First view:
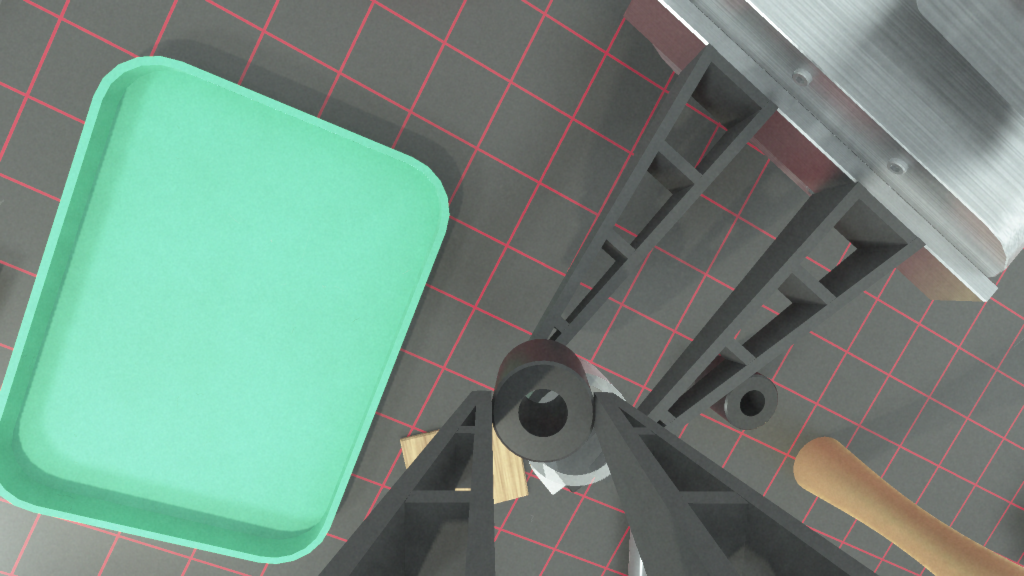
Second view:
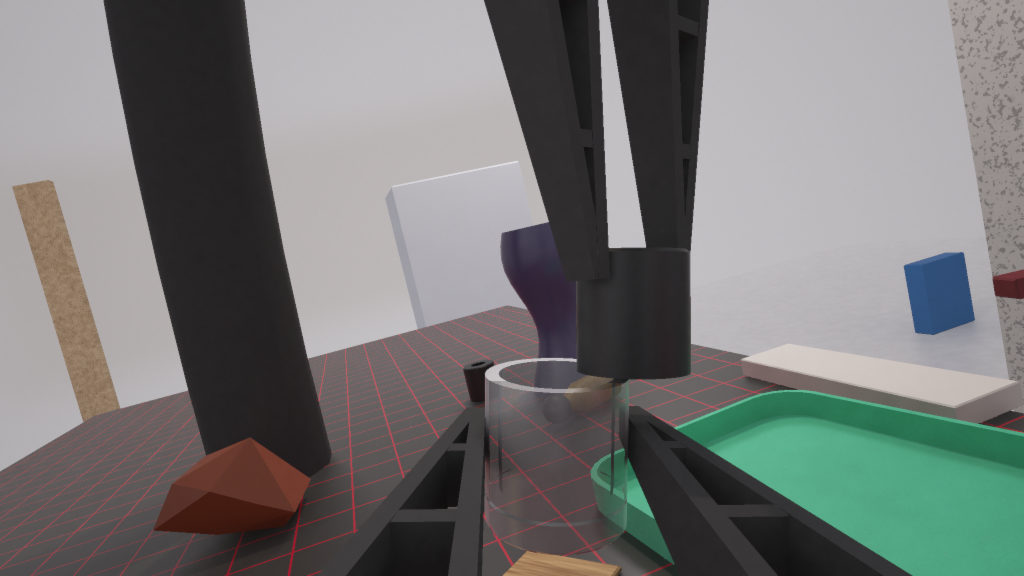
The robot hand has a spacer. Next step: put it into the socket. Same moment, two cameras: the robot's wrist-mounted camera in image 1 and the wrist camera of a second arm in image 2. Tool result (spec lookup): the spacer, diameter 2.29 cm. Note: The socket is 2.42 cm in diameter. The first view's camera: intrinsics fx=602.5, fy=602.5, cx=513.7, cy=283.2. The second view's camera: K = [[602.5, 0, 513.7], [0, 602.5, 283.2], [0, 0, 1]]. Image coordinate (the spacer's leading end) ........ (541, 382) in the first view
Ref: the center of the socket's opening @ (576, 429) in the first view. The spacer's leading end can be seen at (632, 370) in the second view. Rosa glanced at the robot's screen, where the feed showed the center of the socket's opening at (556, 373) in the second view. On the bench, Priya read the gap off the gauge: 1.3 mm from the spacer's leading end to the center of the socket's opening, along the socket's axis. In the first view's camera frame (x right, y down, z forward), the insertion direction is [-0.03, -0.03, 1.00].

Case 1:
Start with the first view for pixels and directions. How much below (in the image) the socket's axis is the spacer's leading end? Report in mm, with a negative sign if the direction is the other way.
-13

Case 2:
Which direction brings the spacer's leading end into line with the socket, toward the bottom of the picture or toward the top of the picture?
Down

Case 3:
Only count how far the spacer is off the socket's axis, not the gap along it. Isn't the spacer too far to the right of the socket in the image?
No

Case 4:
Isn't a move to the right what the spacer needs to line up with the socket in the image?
Yes

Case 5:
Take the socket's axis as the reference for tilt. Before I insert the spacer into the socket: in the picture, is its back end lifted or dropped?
Dropped

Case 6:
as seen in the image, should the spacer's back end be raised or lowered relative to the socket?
it should be raised.

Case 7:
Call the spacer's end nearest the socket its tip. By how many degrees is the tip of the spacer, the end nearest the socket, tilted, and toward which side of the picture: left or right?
4° to the right
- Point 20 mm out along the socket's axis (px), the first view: (588, 453)
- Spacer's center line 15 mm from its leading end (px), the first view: (542, 400)
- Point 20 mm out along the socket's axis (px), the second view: (557, 277)
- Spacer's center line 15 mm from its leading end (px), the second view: (632, 297)
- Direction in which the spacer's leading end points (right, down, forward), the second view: [0.01, 1.00, 0.00]
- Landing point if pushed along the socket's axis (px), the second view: (632, 376)
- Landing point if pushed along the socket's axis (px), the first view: (540, 381)

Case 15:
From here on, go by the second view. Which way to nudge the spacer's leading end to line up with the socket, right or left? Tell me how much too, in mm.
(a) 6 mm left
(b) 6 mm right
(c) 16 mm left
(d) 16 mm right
c
